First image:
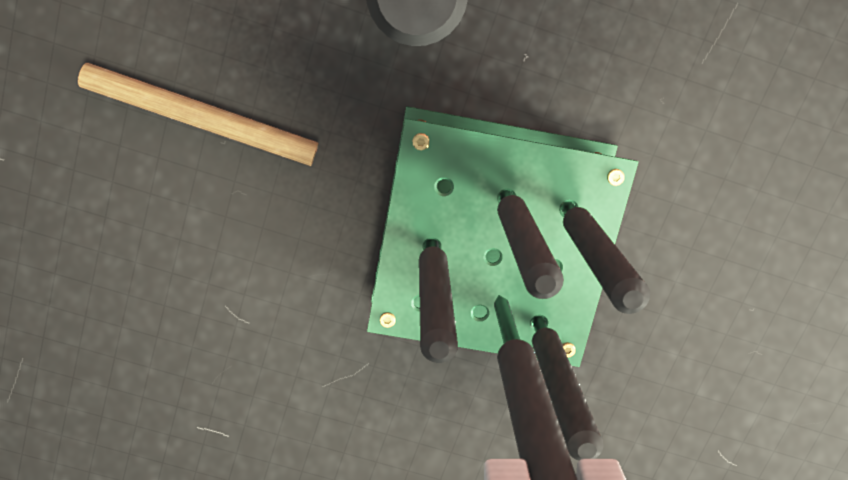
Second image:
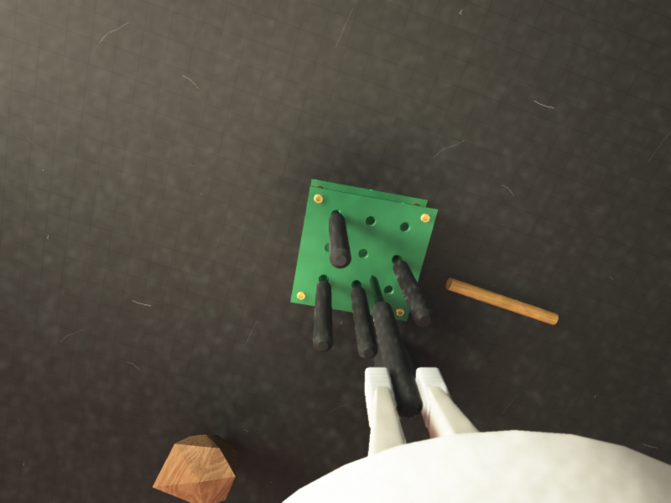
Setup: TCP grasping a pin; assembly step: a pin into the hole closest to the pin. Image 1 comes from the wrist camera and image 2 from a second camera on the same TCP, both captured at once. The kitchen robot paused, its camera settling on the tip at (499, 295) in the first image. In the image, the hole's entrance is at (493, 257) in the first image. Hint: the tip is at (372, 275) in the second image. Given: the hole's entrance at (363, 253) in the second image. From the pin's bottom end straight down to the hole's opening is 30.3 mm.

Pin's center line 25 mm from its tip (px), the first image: (510, 336)
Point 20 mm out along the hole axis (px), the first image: (500, 281)
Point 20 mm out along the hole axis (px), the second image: (367, 267)
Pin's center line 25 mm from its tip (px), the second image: (378, 299)
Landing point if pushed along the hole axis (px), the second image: (366, 254)
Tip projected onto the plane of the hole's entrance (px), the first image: (488, 256)

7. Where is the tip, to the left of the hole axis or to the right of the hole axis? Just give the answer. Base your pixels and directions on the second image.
Right

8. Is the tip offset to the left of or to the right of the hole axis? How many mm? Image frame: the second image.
1.4 mm right

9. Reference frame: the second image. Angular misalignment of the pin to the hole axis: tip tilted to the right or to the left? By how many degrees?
0°

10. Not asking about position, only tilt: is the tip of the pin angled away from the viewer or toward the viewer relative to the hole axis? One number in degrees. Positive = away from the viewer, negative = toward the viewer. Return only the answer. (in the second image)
-1

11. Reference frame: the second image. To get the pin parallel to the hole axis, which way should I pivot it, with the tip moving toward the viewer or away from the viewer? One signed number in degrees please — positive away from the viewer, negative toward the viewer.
+1

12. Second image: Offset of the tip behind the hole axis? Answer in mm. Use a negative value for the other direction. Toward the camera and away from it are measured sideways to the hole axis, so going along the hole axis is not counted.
+0.5

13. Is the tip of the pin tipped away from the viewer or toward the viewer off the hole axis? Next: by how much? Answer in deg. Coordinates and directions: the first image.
1° away

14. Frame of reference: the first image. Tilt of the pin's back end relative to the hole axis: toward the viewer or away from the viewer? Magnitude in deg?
1° toward
